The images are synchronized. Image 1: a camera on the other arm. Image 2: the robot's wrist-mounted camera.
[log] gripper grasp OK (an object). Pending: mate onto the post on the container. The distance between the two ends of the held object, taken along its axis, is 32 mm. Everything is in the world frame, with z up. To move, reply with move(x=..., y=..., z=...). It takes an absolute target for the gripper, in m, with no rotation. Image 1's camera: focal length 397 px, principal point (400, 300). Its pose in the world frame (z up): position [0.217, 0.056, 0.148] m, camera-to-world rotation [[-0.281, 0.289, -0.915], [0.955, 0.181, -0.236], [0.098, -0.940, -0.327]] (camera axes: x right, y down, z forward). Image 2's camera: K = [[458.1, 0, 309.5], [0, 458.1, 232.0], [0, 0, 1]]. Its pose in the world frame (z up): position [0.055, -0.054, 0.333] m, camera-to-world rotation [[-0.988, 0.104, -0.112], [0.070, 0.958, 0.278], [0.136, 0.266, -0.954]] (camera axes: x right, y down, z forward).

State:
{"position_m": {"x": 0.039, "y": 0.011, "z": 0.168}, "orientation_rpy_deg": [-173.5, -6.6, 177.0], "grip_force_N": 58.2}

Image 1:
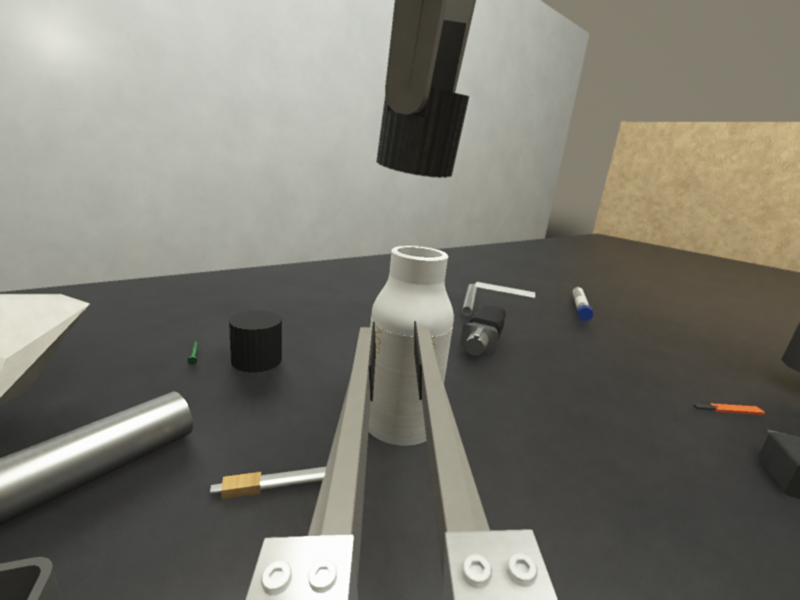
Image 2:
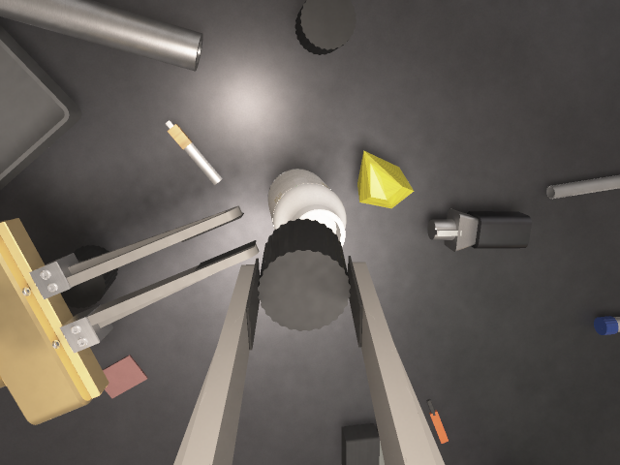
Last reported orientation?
[-173.5, -6.6, 177.0]
